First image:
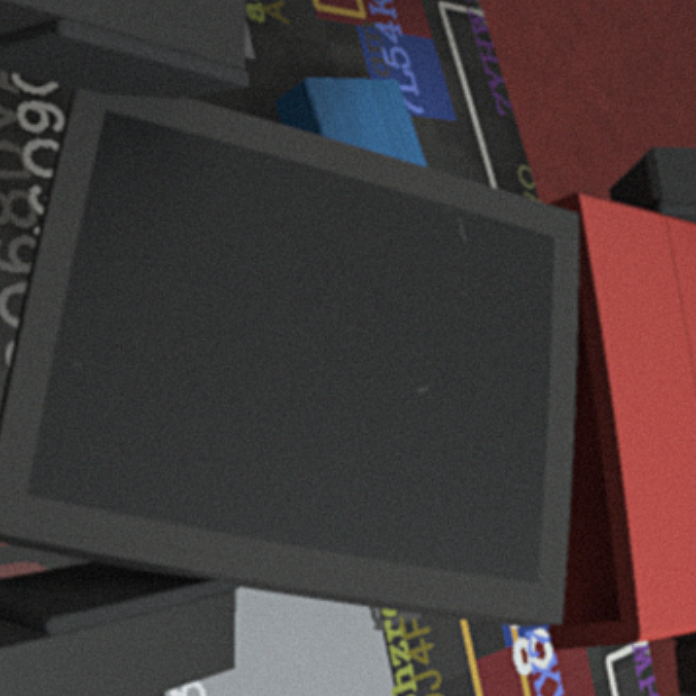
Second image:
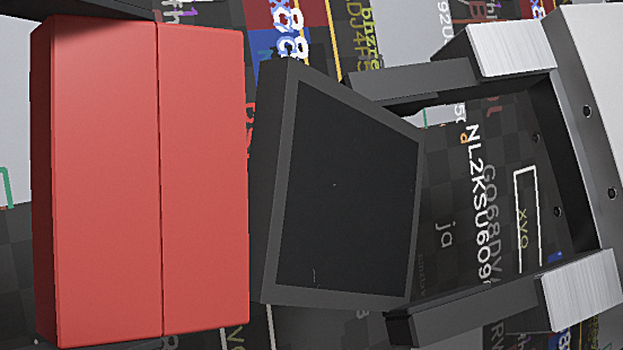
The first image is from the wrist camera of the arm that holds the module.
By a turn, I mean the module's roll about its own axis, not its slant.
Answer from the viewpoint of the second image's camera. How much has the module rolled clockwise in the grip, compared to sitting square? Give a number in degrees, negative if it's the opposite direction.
+16.9
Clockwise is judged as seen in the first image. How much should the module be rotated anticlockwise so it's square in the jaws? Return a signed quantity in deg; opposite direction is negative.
-16.9
